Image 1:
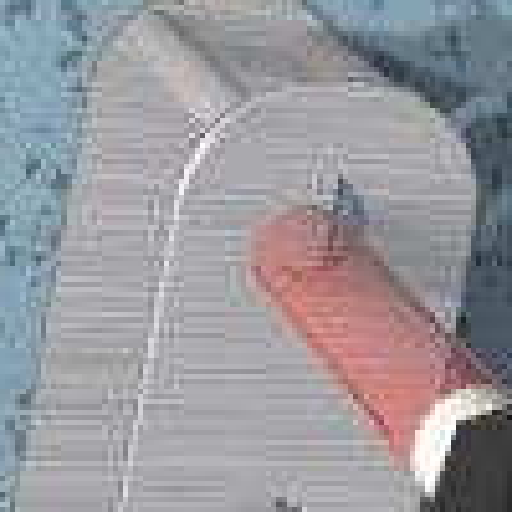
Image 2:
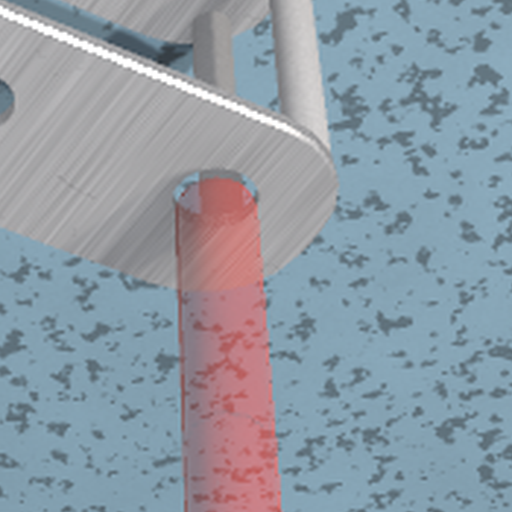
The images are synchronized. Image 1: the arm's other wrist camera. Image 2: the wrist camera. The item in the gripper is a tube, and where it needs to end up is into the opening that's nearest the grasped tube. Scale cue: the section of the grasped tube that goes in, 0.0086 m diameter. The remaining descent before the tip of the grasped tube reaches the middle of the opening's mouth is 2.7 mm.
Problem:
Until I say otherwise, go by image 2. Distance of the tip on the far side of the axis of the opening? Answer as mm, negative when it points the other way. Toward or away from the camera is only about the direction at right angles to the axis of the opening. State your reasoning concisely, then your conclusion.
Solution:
Image 2: tip at (215, 203), opening at (215, 198)
Image 1: tip at (298, 249), opening at (315, 224)
Let g be the gap along the axis, d the offset away from image 2's camera, and s the offset to the right in image 2
s ≈ 0.0 mm
In image 2 it looks 0.5 mm out along the axis: 0.77 g + 0.64 d = 0.5
In image 1 it looks -2.4 mm across the axis (right is positive): 0.96 d + 0.28 s = -2.4
Solving: g = 2.7 mm, d = -2.5 mm
So: -2.5
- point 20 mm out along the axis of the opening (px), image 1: (390, 304)
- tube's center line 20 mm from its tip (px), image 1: (373, 333)
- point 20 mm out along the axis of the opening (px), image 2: (225, 367)
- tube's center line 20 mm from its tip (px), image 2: (225, 376)
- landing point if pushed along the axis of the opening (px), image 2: (214, 182)
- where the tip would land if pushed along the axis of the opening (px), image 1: (289, 238)
